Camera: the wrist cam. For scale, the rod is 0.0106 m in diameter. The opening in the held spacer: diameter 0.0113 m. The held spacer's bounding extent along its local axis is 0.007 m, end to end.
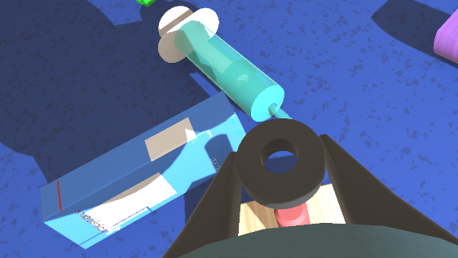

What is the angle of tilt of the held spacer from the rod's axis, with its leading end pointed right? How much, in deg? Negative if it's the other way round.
0
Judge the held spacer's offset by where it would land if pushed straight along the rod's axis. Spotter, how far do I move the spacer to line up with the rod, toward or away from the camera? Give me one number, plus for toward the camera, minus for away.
+8.4 mm
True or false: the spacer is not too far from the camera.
False
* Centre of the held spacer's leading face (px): [282, 167]
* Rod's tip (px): [290, 207]
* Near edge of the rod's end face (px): [293, 220]
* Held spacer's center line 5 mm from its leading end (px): [280, 159]
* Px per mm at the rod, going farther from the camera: 3.2
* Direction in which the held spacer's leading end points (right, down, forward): [0.17, 0.69, 0.70]
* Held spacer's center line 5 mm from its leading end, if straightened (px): [280, 159]
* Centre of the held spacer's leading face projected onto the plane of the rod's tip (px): [286, 182]
